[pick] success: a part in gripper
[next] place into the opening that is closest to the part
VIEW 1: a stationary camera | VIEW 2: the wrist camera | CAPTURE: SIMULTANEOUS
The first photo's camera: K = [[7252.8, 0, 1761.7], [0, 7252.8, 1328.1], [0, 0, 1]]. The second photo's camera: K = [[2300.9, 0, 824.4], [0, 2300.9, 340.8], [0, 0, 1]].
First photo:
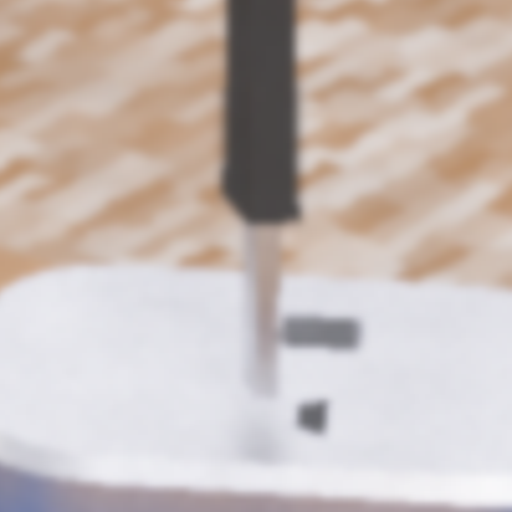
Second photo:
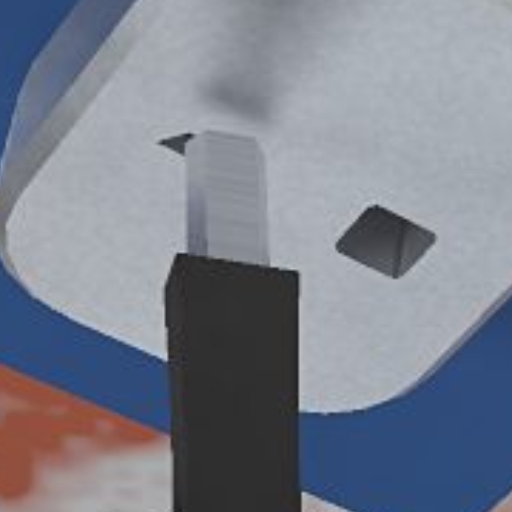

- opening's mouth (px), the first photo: x=311, y=416
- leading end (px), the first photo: x=259, y=389
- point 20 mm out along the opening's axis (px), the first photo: x=317, y=170
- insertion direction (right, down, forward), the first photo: [-0.12, 0.85, 0.51]
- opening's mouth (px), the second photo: x=206, y=154
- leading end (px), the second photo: x=228, y=140
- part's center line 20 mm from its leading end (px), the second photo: x=233, y=346
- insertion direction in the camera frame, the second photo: [-0.07, -0.73, 0.68]
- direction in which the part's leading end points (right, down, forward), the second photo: [-0.18, -0.76, 0.62]
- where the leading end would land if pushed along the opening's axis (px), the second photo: x=231, y=122
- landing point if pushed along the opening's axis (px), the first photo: x=259, y=413

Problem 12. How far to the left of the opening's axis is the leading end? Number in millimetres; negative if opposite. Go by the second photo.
-1.4

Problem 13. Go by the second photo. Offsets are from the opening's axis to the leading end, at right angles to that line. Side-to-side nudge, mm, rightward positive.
-1.4 mm

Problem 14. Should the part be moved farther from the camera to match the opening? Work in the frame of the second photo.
Yes

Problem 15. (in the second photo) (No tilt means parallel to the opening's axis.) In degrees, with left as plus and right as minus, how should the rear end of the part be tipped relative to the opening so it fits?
+7°

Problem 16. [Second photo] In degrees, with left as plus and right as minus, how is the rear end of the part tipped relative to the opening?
-7°

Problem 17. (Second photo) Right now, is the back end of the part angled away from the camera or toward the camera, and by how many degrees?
Away from the camera, 2 degrees

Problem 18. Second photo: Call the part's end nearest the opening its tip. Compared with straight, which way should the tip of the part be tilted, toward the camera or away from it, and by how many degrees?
Away from the camera, 2°

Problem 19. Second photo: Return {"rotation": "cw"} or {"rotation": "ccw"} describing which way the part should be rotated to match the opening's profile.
{"rotation": "cw"}
